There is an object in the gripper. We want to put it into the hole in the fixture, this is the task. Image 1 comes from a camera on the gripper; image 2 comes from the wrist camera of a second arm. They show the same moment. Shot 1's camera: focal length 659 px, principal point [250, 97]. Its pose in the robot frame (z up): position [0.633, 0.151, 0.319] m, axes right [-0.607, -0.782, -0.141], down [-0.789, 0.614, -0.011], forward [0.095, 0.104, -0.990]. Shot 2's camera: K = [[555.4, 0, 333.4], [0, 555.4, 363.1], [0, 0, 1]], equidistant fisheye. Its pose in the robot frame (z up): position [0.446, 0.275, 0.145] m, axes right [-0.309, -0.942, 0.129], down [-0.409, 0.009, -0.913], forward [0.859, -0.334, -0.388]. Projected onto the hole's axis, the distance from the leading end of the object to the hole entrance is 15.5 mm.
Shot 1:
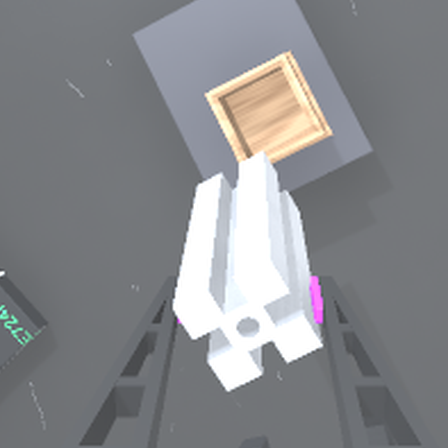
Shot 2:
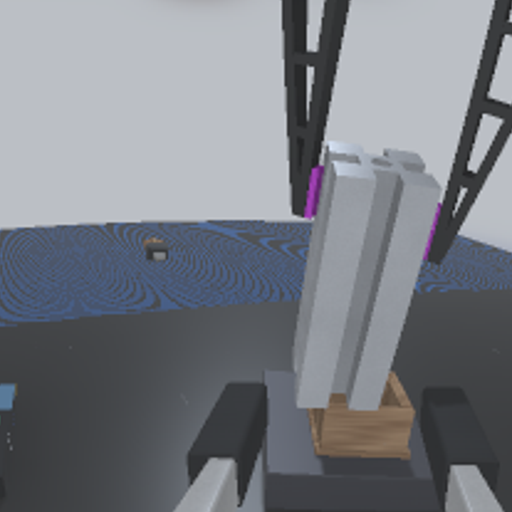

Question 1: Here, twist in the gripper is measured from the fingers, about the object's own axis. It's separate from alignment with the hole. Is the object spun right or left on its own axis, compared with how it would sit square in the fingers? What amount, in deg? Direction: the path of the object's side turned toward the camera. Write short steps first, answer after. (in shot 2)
Across its leading end, its midline runs from [294, 379] to [371, 383]
Square in the fingers, that would run from [298, 366] to [369, 396]
So it's rolled about 29° right
So: 29 degrees right

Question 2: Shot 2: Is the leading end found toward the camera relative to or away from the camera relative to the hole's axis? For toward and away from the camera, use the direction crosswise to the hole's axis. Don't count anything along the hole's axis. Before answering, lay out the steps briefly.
Leading end at [333, 381], hole at [363, 387]
Gap along the axis ≈ 15.5 mm
Pushed straight in, it lands at [328, 416]
Its miss has a component of 33.7 px toward the camera
Scale that way ≈ 1.06 px/mm
Offset = 33.7 / 1.06 = 31.8 mm
So: Toward

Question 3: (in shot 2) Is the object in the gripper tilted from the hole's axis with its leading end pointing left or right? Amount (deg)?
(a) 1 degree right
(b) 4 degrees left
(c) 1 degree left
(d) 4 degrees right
b

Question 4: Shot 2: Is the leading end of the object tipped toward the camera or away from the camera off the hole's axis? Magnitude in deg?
17 degrees away
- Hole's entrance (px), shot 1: [264, 113]
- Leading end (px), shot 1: [248, 198]
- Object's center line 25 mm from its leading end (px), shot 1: [248, 226]
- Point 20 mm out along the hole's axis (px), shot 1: [258, 114]
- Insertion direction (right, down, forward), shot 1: [0.14, 0.01, 0.99]
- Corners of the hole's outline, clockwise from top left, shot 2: [325, 371], [389, 375], [404, 405], [333, 401]
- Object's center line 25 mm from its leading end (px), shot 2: [344, 329]
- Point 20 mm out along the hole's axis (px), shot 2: [370, 346]
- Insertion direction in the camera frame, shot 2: [-0.13, 0.91, 0.39]
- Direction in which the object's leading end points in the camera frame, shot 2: [-0.16, 0.75, 0.64]
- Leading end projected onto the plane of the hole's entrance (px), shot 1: [254, 193]

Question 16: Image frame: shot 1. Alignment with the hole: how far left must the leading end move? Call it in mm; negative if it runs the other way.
-4.3

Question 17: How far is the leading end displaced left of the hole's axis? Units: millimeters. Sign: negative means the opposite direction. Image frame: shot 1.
4.3
